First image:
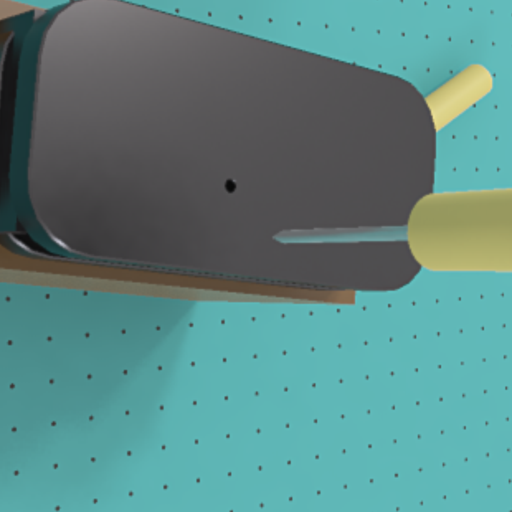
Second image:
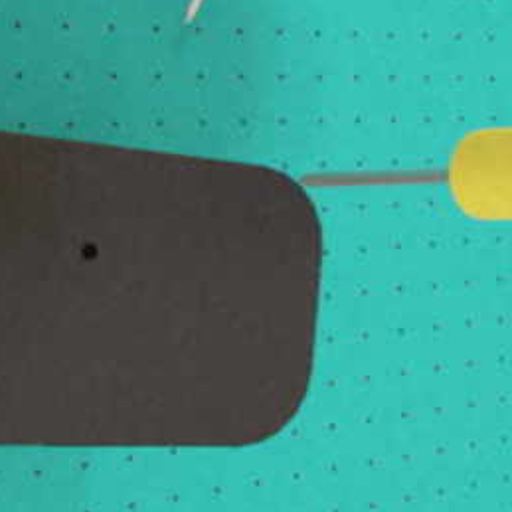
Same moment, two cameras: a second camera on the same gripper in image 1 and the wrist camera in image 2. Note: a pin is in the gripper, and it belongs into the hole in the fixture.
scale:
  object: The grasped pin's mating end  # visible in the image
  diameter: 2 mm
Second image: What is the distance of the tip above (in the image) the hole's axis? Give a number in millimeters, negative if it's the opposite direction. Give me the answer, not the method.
10.9
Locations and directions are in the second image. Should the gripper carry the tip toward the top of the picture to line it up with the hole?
No
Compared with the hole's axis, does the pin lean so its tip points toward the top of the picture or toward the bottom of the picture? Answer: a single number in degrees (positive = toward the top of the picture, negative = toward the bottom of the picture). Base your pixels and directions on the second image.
0
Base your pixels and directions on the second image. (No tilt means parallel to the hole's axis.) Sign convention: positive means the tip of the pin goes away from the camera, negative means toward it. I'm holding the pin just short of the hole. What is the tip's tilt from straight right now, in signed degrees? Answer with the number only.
-4
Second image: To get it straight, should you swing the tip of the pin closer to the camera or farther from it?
farther
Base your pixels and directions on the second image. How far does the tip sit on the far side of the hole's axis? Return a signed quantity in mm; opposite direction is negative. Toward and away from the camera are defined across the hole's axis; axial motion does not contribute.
16.0
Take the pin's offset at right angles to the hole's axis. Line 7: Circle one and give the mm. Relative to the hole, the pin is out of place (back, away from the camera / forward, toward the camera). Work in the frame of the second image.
Back, away from the camera, 16.0 mm
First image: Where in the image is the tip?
(273, 237)
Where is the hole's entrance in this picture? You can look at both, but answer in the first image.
(230, 185)
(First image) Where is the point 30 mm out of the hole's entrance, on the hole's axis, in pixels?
(336, 176)
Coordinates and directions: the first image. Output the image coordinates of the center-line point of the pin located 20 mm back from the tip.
(351, 234)
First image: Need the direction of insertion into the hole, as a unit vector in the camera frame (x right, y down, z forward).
[-0.67, 0.01, 0.74]
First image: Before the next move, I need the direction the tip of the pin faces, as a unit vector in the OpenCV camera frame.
[-0.63, 0.00, 0.78]
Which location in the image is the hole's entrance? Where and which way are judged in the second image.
(90, 251)
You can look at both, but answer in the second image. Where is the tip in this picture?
(297, 180)
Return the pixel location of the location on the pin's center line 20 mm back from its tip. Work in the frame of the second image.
(386, 177)
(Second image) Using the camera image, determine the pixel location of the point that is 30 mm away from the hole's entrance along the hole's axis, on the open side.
(178, 258)
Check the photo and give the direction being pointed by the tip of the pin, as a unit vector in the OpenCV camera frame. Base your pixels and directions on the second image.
[-0.63, 0.00, 0.78]
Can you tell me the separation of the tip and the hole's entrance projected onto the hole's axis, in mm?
33.3
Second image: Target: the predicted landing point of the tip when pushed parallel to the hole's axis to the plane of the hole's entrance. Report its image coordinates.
(189, 182)
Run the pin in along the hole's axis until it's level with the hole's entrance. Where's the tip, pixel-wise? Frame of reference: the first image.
(157, 241)
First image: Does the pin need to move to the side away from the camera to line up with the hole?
Yes
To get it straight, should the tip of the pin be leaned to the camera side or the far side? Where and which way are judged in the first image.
Lean it 4° to the camera side.
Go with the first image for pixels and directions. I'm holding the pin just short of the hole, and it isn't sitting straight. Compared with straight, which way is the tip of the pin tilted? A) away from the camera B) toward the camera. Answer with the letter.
A
